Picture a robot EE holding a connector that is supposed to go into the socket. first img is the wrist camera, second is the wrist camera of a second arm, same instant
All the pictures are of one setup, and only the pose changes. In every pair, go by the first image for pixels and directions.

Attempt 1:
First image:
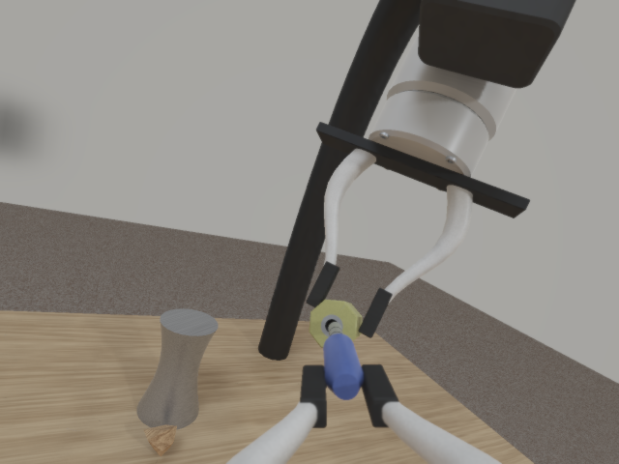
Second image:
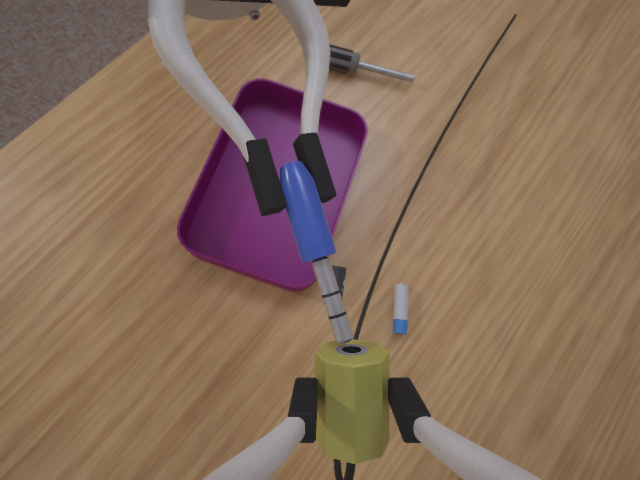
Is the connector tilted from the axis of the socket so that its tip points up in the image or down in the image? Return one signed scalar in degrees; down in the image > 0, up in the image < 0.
-14

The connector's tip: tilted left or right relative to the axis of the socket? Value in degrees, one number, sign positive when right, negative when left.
-11

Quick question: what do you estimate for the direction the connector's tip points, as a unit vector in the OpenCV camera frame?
[0.02, -0.02, 1.00]

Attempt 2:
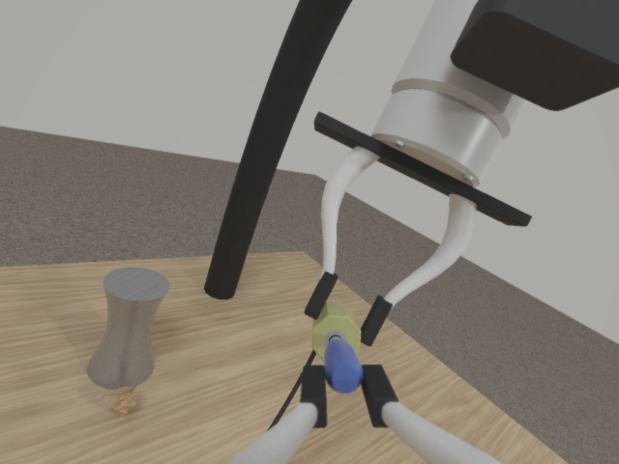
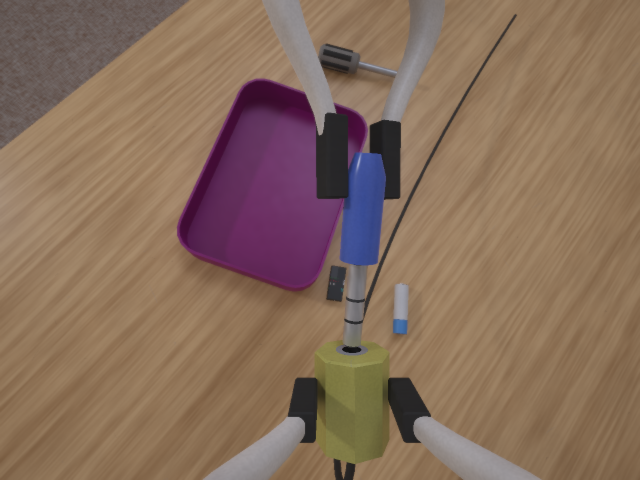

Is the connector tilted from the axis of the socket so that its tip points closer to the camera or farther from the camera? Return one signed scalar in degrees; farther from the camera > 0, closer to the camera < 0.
+8

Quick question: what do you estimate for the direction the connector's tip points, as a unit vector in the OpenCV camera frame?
[0.03, 0.13, 0.99]

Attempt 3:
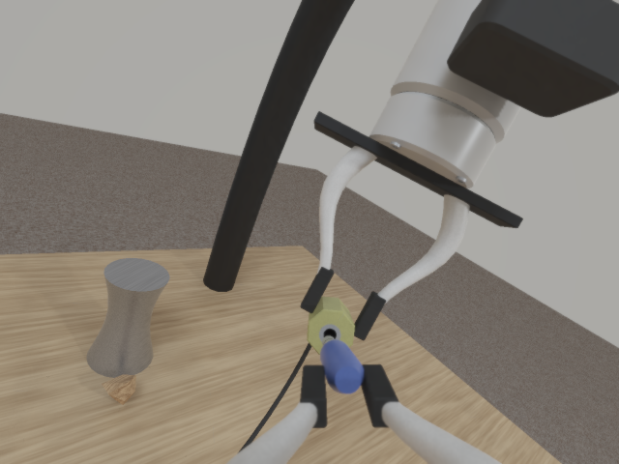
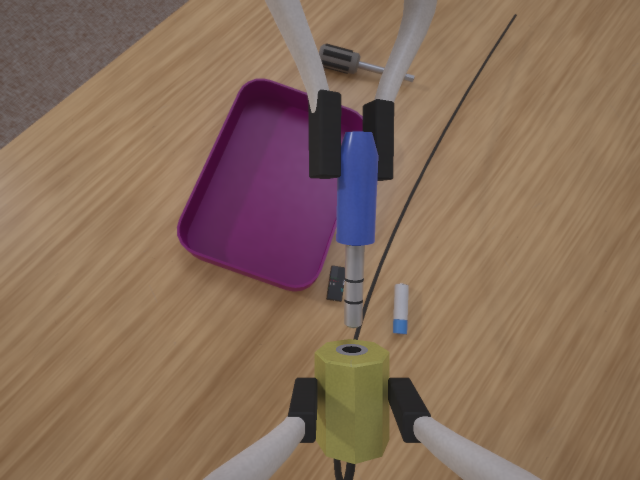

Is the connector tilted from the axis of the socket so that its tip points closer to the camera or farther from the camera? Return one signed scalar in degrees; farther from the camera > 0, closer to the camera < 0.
+8

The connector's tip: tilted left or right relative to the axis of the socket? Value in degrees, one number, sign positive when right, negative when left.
-4

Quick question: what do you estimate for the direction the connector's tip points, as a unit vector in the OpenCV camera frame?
[-0.04, 0.12, 0.99]

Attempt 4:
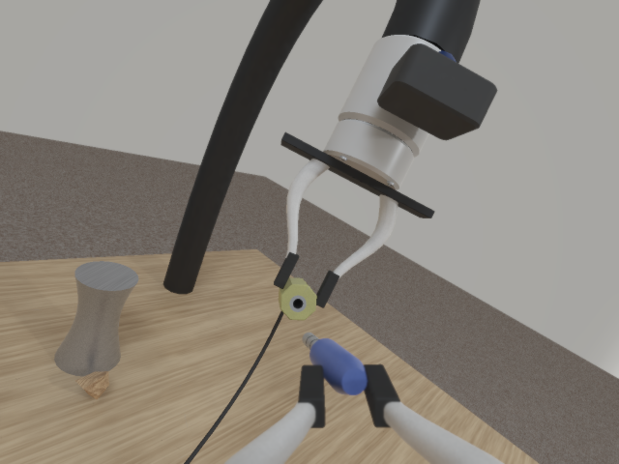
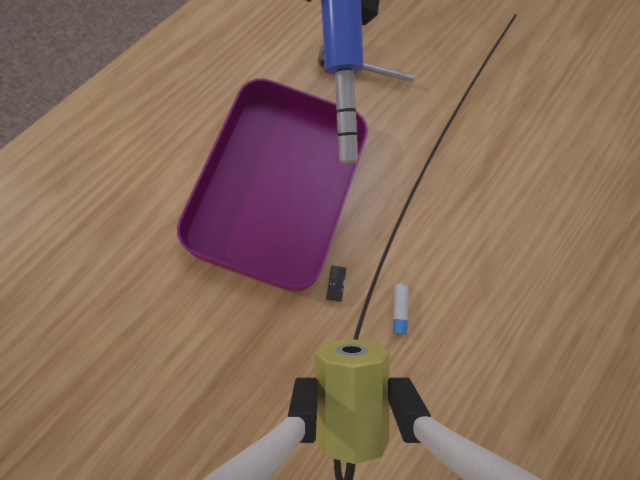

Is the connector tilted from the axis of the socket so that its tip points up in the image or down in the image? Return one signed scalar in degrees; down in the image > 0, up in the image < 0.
+5

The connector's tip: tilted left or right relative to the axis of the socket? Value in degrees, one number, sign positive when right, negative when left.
-6

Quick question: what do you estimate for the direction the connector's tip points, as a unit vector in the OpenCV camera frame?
[-0.23, 0.08, 0.97]
